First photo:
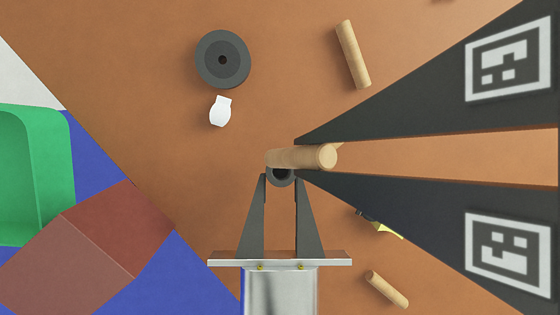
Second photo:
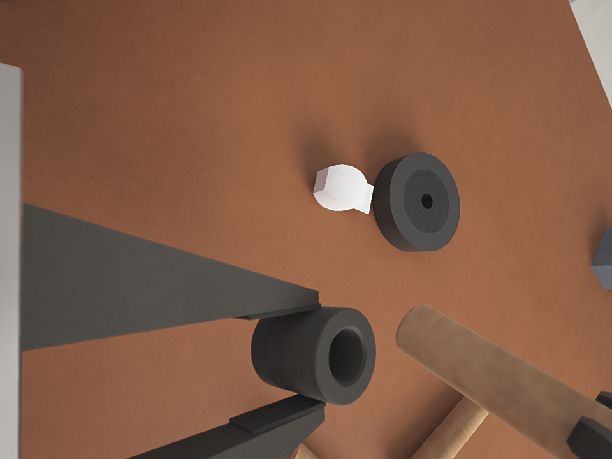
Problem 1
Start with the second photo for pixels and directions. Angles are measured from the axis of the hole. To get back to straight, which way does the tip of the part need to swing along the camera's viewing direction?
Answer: Away from the camera
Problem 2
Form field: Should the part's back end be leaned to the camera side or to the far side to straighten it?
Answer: The back end should be leaned 8° to the camera side.
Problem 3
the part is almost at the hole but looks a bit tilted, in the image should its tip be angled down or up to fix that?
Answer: its tip should be angled down.
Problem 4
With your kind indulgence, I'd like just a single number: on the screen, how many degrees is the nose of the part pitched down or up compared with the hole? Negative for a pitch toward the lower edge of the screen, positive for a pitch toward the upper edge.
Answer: +25°
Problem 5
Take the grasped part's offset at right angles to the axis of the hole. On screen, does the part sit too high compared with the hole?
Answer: Yes
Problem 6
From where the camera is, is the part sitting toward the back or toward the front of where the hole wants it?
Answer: back
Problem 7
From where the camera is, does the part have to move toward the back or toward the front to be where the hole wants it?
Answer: front
